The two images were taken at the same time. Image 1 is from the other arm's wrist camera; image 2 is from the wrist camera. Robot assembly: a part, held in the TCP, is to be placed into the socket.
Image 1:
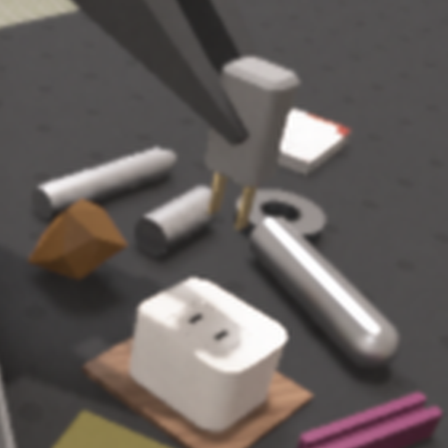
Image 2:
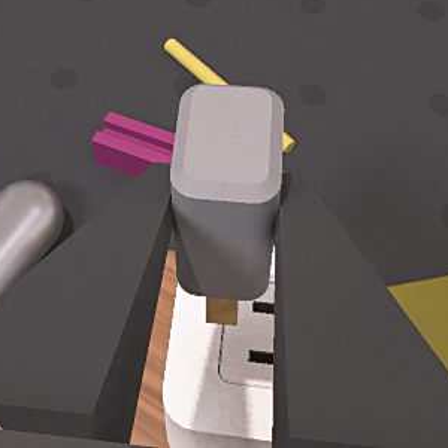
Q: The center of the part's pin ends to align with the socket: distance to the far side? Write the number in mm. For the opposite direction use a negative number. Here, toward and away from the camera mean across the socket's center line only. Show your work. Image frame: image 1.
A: Image 1: leading end at (226, 219), socket at (208, 326)
Image 2: leading end at (223, 292), socket at (266, 332)
Let g be the gap along the axis, d the offset away from image 1's camera, and s the offset to the right in image 1
s ≈ -2.6 mm
In image 1 it looks 39.6 mm out along the axis: 0.81 g + 0.59 d = 39.6
In image 2 it looks -9.6 mm across the axis (right is positive): -0.83 d - 0.56 s = -9.6
Solving: g = 39.2 mm, d = 13.3 mm
Final answer: -13.3
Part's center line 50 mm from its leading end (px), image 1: (258, 88)
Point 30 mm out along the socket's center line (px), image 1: (224, 261)
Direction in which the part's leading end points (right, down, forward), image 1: [-0.10, 0.79, 0.60]
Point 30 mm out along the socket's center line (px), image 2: (273, 277)
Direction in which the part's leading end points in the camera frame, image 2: [0.03, 0.66, 0.75]
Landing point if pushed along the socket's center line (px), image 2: (221, 363)
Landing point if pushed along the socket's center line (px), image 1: (206, 305)
